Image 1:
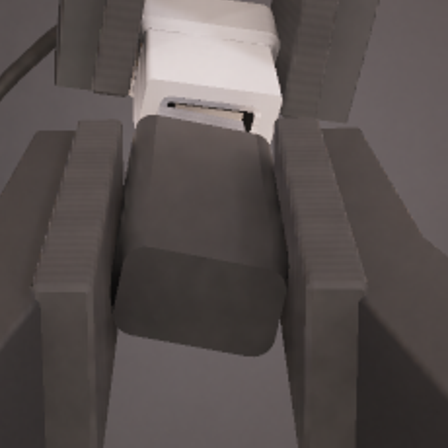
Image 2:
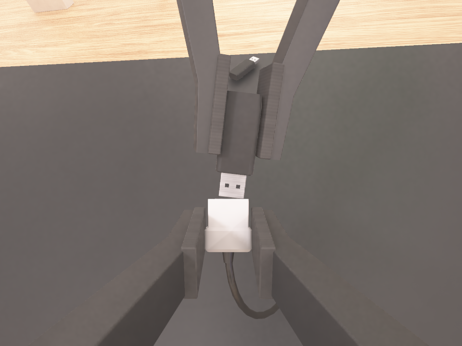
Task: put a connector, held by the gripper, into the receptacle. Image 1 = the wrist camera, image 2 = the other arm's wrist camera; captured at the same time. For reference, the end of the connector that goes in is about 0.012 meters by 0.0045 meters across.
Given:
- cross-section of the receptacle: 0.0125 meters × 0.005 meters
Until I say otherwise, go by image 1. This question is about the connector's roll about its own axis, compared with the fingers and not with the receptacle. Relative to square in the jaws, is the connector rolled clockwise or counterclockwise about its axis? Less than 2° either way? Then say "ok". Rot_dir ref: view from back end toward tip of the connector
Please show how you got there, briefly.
Across its tip, its midline runs from (155, 119) to (240, 135)
Square in the fingers, that would run from (154, 128) to (241, 127)
So it's rolled about 12° clockwise
Final answer: clockwise
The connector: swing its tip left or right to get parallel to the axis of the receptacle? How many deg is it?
2° left
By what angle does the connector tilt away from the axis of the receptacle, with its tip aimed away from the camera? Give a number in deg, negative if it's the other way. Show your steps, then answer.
If it were straight, the connector would be seen about 36° from end-on
It's seen about 20° from end-on
Its back end leans 36 - 20 = 16° towards the camera, so its tip points away from the camera
Final answer: 16
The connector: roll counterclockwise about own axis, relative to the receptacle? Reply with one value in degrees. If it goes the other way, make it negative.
-1
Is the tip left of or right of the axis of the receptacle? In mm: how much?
1.5 mm left
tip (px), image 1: (198, 127)
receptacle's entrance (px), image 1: (208, 121)
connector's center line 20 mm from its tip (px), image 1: (198, 185)
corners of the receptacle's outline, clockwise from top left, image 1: (167, 100), (255, 112), (247, 141), (160, 130)
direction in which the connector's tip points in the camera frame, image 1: [-0.01, -0.20, 0.98]
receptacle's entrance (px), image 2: (228, 199)
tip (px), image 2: (231, 196)
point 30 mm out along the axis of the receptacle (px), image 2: (228, 137)
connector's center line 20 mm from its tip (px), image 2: (236, 155)
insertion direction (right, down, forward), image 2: [0.00, 1.00, -0.08]
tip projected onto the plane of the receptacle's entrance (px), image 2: (231, 199)
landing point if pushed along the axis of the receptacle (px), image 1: (197, 122)
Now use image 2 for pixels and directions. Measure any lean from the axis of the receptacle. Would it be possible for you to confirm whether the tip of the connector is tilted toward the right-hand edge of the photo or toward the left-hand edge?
It is tilted toward the left-hand edge.
